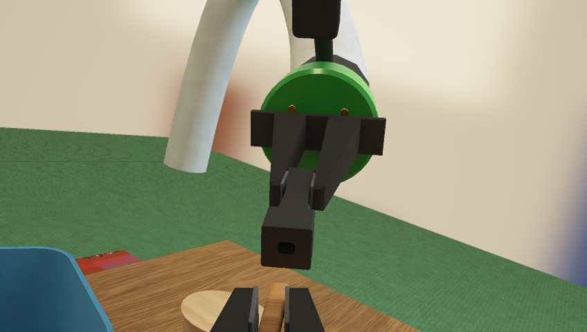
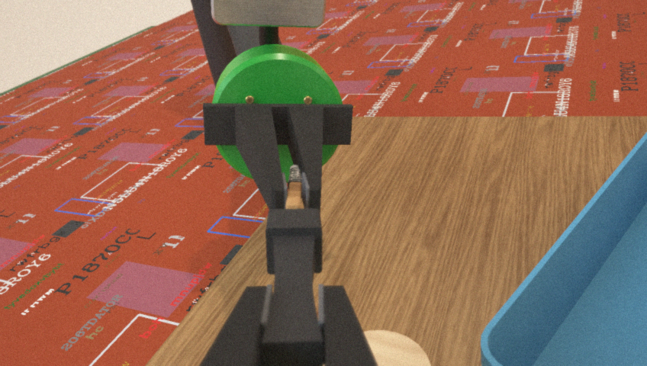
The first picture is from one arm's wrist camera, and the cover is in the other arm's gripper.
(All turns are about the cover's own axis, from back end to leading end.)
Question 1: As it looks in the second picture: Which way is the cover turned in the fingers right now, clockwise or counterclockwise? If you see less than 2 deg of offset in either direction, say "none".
none
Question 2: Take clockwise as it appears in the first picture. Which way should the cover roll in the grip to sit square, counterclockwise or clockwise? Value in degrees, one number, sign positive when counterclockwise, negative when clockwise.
0
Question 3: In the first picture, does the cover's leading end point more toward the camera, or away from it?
Toward
